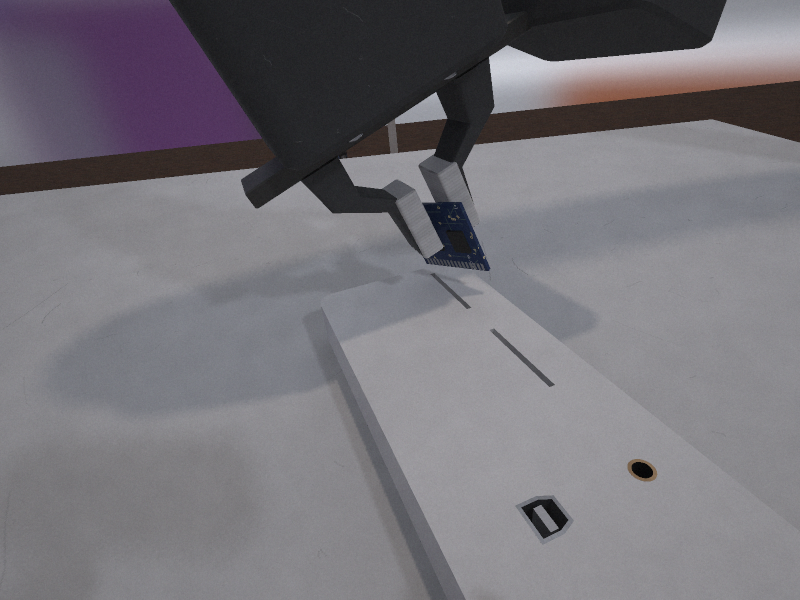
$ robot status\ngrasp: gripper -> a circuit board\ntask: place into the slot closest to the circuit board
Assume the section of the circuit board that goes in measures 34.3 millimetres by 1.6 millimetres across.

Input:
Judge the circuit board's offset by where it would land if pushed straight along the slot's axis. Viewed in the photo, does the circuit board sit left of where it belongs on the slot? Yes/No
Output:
No

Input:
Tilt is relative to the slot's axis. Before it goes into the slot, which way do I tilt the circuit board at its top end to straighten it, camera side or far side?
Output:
Far side

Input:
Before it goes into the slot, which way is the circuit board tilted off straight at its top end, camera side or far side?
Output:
Camera side

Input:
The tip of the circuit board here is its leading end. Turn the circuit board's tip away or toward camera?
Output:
toward

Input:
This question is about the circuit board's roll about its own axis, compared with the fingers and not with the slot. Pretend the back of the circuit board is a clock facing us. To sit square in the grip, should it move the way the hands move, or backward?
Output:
It should move the way the hands move, 26°.

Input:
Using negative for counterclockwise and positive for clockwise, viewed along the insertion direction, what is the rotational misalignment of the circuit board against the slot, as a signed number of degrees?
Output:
-26°

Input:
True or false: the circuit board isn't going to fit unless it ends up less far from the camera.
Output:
True

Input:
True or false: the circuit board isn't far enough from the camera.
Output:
False

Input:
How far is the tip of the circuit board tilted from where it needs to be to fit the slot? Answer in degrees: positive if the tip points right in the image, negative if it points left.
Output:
+20°
